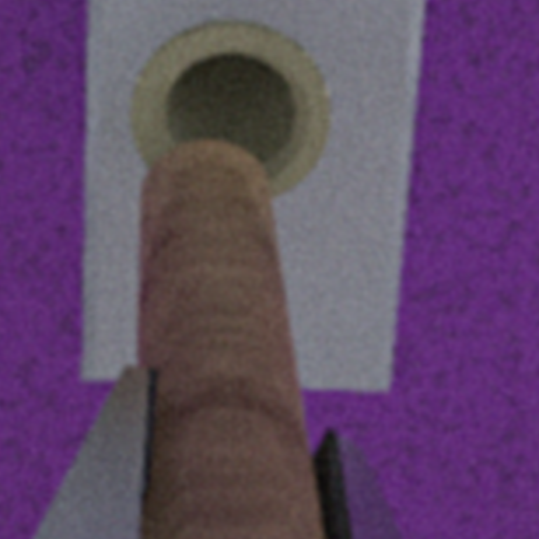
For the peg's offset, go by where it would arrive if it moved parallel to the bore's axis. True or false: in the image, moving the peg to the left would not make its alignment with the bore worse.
False
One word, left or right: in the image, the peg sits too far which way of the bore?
left
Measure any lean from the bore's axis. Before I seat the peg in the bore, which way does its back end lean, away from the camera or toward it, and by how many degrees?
Away from the camera, by 4 degrees.
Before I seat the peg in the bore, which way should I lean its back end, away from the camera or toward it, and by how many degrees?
Toward the camera, by 4 degrees.
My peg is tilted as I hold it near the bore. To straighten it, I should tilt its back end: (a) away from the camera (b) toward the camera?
b
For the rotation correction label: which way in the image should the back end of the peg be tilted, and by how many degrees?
Left, 3°
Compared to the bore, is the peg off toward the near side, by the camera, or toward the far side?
Toward the far side, 7.6 mm.
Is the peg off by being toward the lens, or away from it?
Away from the lens, 7.6 mm.
